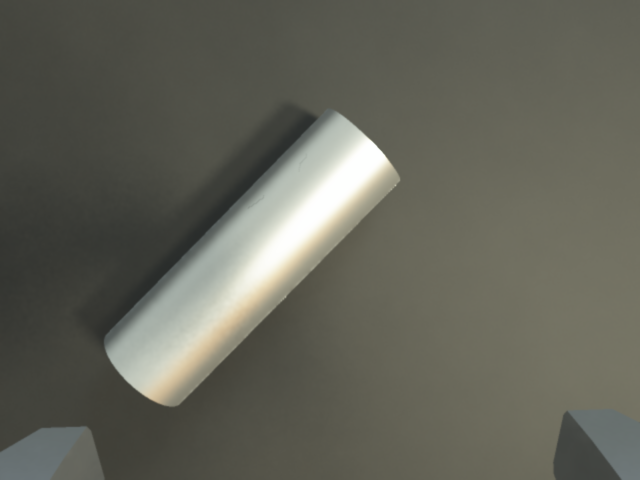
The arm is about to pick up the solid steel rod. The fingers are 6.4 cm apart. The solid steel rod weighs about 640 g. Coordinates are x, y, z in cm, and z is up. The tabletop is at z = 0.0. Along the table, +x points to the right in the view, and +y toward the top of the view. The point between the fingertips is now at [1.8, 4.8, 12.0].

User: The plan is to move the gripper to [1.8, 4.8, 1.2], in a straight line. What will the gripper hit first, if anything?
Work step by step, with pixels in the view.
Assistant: Path of the gripper's tip: [327, 446] to [323, 317]
Height above the table: 12.0 cm to 1.2 cm
After 8.9 cm, a finger hits the solid steel rod at [202, 343].
Answer: The solid steel rod
